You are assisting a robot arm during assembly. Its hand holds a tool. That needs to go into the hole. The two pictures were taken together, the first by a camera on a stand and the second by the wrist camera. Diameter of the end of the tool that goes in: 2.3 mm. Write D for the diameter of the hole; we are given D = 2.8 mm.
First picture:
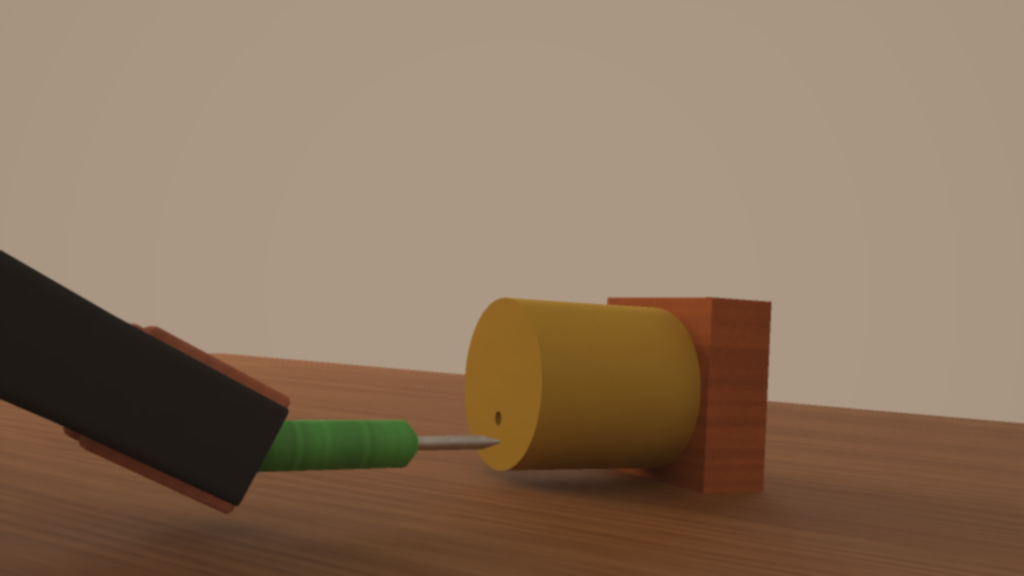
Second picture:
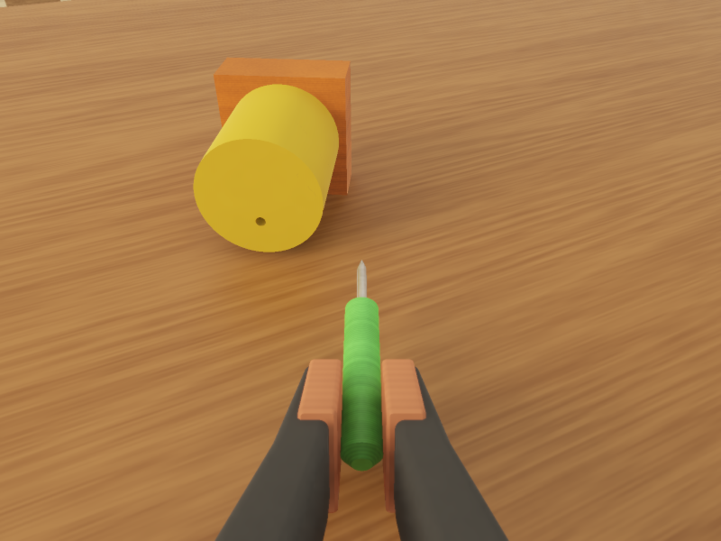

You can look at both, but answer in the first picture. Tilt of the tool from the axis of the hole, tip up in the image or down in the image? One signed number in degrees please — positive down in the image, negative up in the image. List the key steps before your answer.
Tip at (500, 441)
30 mm back along its center line: (332, 444)
If it were straight, that would be at (327, 442)
The difference has a component of 2.1 px down in the image
At about 6.57 px/mm, that's 2.1 / 6.57 = 0.3 mm
Its tail end leans asin(0.3 / 30) = 1° that way, so its tip points up in the image
Final answer: -1
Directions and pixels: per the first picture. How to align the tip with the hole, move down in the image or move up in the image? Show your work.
Tip at (500, 441), hole at (498, 418)
Gap along the axis ≈ 13.7 mm
Pushed straight in, it lands at (570, 441)
Its miss has a component of 23.0 px down in the image
Scale that way ≈ 5.39 px/mm
Offset = 23.0 / 5.39 = 4.3 mm
Final answer: Up
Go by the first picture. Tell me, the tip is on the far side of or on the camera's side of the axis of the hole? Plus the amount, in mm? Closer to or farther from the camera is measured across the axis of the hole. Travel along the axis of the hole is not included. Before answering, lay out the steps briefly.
The first picture: tip at (500, 441), hole at (498, 418)
The second picture: tip at (361, 260), hole at (260, 221)
Let g be the gap along the axis, d the offset away from the first picture's camera, and s the offset downward in the first picture
s ≈ 4.3 mm
In the first picture it looks -0.4 mm out along the axis: 0.9 g + 0.45 d - 0.01 s = -0.4
In the second picture it looks 26.6 mm across the axis (right is positive): -0.86 d + 0.51 s = 26.6
Solving: g = 13.8 mm, d = -28.4 mm
Final answer: Camera's side, 28.4 mm
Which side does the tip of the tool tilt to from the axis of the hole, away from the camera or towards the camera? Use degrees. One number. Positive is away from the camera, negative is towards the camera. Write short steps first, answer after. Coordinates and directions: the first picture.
If it were straight, the tool would be seen about 63° from end-on
It's seen about 59° from end-on
Its tail end leans 63 - 59 = 4° towards the camera, so its tip points away from the camera
Final answer: 4
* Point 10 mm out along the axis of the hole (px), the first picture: (452, 418)
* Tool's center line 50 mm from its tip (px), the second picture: (361, 427)
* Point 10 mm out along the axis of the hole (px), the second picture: (252, 243)
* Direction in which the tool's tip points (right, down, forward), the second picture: [0.00, -0.63, 0.78]
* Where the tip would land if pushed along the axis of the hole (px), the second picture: (365, 229)
